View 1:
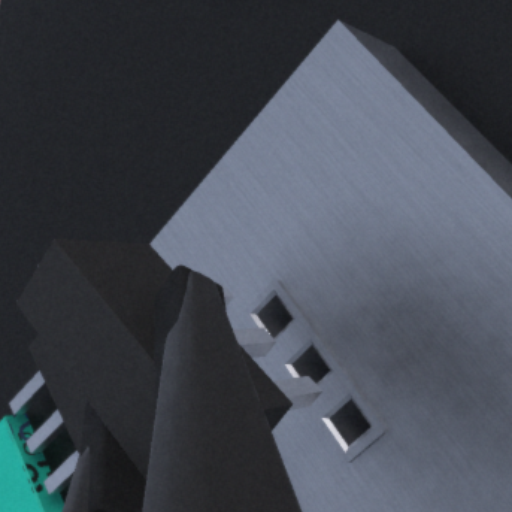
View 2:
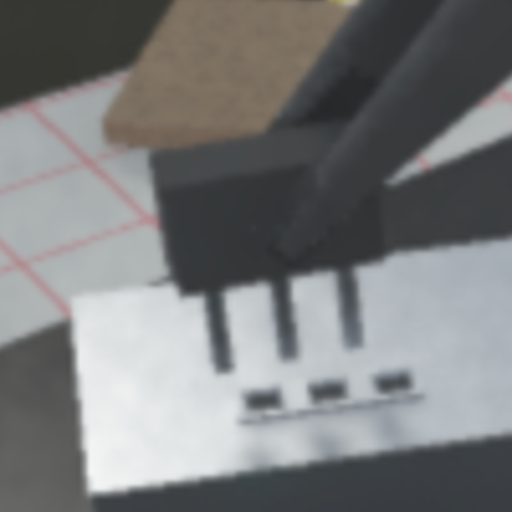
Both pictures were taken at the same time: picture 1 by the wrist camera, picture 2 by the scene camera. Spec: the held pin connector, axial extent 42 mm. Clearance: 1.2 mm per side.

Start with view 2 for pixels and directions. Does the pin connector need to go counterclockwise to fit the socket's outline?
No
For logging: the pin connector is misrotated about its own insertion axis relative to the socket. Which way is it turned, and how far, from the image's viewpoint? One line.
counterclockwise 7.8 degrees
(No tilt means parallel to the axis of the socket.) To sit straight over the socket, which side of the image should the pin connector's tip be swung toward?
Right
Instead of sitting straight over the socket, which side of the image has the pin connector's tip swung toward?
Left
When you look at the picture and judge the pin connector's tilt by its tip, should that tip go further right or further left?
The tip should go further right.
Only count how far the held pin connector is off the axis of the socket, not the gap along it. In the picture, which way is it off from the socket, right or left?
left
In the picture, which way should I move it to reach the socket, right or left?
right
